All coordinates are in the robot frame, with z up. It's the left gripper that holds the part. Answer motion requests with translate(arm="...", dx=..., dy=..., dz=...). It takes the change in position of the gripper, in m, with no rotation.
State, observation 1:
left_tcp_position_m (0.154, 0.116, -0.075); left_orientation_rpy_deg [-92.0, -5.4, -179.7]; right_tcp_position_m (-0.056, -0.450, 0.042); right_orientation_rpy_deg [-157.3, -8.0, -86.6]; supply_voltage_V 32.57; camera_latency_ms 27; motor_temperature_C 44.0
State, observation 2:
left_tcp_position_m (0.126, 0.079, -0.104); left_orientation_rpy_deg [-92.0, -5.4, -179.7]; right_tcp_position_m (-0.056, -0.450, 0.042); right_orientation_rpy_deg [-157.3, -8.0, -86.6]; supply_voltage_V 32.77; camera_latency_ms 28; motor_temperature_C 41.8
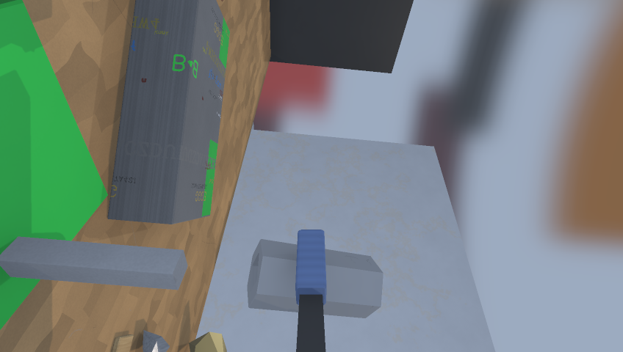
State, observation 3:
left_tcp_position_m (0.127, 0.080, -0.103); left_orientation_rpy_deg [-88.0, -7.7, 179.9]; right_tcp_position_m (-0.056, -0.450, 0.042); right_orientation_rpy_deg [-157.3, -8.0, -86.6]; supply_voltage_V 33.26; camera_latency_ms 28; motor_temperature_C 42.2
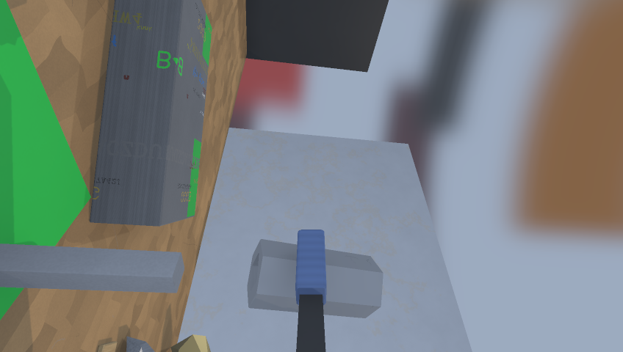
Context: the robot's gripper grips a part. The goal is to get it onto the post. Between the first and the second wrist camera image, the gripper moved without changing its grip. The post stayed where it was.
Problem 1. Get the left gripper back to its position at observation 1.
translate(arm="left", dx=0.027, dy=0.036, dz=0.028)
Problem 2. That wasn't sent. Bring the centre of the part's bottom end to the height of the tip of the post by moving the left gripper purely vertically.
translate(arm="left", dx=0.000, dy=0.000, dz=-0.024)
